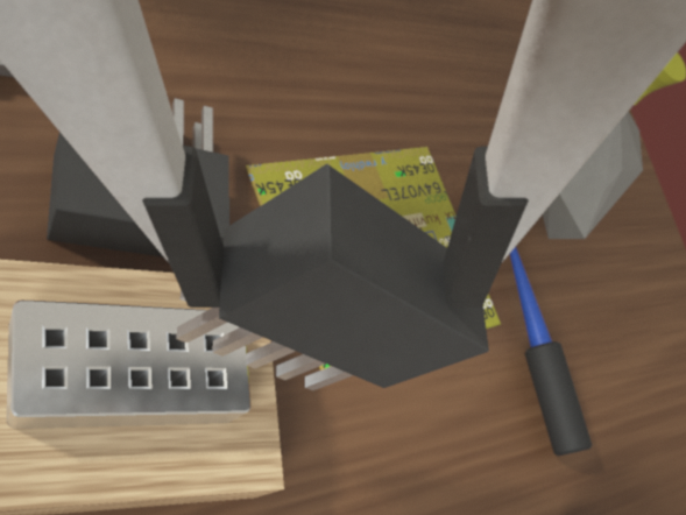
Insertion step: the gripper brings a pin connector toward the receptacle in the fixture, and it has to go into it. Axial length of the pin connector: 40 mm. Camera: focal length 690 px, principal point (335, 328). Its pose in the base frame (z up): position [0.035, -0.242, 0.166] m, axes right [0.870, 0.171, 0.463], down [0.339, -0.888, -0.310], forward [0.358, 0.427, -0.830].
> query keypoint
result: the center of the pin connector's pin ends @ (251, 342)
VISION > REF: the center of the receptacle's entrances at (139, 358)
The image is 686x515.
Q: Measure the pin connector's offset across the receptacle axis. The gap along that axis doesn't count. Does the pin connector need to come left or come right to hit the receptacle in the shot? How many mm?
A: Left, 18 mm

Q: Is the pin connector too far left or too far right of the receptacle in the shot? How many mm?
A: Right, 18 mm

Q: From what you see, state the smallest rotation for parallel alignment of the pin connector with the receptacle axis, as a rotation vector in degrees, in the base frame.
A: [9, -18, 0]

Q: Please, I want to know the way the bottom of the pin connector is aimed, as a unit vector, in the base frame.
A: [-0.32, -0.16, -0.94]

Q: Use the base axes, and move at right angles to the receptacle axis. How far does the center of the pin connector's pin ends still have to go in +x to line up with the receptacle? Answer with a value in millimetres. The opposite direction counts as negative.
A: -17

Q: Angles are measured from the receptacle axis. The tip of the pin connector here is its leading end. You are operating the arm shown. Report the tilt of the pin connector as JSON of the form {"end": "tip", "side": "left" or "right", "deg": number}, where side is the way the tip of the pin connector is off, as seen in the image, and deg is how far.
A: {"end": "tip", "side": "left", "deg": 20}

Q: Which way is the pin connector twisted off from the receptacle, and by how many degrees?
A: Clockwise, 11°

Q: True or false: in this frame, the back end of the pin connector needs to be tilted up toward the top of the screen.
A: False

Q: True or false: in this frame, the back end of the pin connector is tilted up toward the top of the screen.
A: True
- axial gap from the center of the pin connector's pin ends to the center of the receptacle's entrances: 16 mm
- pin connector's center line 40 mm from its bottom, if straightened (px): (349, 263)
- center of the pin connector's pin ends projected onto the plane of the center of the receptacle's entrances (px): (224, 364)
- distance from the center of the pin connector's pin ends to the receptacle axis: 18 mm
